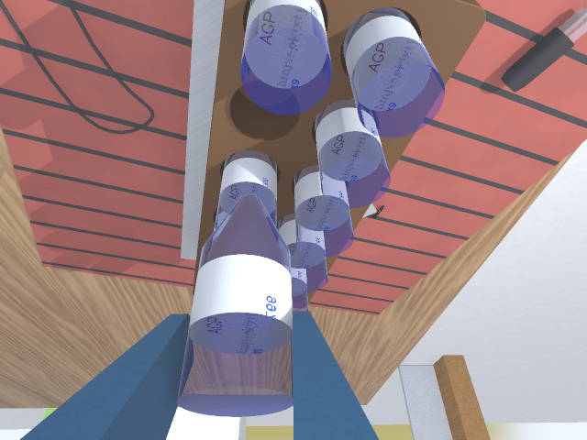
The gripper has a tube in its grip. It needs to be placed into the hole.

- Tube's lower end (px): [250, 199]
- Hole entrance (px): [264, 112]
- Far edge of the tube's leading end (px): [249, 205]
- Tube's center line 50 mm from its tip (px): [239, 363]
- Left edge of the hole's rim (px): [229, 108]
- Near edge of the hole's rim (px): [267, 79]
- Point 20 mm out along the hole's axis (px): [263, 144]
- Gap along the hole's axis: 45 mm
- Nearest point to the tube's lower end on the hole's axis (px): [260, 195]
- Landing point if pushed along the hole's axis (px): [256, 116]
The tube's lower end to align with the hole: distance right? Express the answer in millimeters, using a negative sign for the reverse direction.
3
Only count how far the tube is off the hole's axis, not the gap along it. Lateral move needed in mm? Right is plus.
3 mm
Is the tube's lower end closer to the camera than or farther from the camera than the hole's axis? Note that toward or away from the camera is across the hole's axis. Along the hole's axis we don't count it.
Farther
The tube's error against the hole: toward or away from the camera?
Away
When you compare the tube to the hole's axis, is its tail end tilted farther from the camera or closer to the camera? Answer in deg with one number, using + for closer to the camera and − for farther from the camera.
0.0
